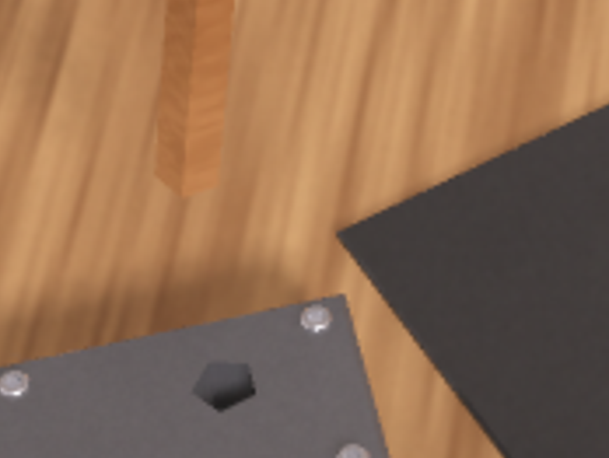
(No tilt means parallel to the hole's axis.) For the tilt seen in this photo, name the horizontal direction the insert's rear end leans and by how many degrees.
Right, 9°
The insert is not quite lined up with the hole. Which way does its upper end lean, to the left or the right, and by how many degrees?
To the right, 9°
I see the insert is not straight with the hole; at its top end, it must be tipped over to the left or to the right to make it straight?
It must be tipped to the left.
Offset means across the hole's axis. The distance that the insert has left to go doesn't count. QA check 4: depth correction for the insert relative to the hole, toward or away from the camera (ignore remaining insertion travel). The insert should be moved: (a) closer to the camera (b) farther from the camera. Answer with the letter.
a
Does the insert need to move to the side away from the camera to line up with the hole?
No
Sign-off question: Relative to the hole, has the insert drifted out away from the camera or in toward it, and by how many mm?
Out away from the camera, 6.8 mm
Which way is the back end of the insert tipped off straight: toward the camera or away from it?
The back end is tipped toward the camera.
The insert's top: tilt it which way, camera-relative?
Away from the camera.
